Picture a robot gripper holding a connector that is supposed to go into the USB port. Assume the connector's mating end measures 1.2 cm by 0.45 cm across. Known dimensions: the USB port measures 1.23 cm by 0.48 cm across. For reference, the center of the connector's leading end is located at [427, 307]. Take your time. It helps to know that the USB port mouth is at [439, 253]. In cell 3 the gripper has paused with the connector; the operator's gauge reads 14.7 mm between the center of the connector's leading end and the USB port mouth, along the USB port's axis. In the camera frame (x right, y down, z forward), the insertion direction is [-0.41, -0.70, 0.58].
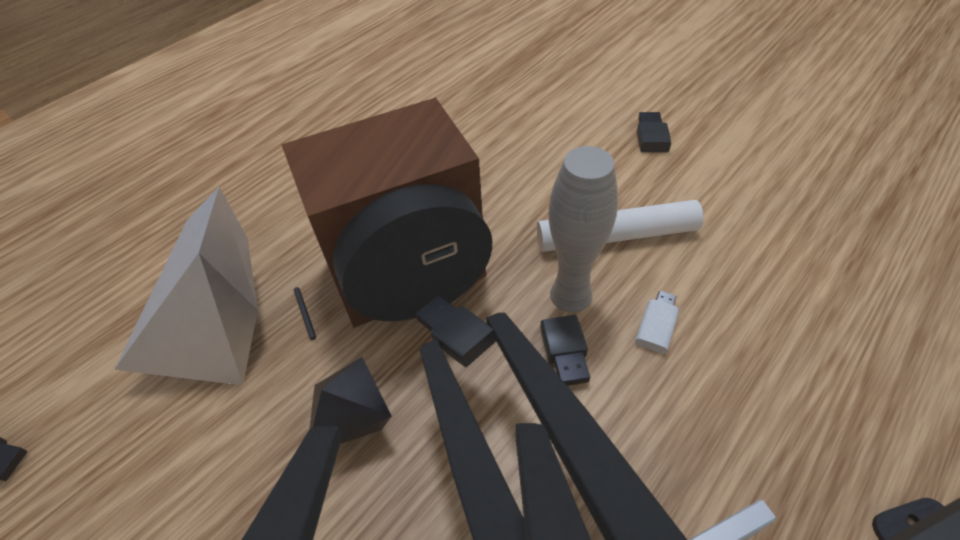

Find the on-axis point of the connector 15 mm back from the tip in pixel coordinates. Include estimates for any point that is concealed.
[453, 327]
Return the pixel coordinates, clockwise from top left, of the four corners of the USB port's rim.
[424, 254], [453, 244], [454, 252], [425, 262]
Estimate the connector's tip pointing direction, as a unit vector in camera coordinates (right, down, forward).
[-0.68, -0.45, 0.58]
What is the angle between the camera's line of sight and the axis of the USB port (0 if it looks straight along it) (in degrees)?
50.8
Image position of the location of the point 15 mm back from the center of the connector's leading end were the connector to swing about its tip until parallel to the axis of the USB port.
[442, 337]
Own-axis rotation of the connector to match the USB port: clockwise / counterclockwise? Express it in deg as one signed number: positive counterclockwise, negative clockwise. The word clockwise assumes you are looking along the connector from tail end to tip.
-1.8
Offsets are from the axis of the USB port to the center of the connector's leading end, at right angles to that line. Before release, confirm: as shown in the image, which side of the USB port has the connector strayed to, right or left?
Left
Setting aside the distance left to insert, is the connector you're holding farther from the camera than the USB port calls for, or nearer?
Farther
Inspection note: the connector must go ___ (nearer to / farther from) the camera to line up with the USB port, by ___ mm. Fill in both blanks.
Nearer to, 8.2 mm
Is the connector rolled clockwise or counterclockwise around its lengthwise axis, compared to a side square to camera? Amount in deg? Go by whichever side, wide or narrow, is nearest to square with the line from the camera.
21.7 deg clockwise
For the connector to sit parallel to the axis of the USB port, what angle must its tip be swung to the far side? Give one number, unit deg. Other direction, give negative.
-4.8
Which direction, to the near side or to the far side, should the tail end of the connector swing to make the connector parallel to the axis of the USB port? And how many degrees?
4.8 deg to the far side
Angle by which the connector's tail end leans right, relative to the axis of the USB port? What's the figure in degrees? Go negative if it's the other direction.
20.2
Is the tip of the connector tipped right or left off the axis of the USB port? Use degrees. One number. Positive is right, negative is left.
-20.2
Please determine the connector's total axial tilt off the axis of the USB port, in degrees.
20.8
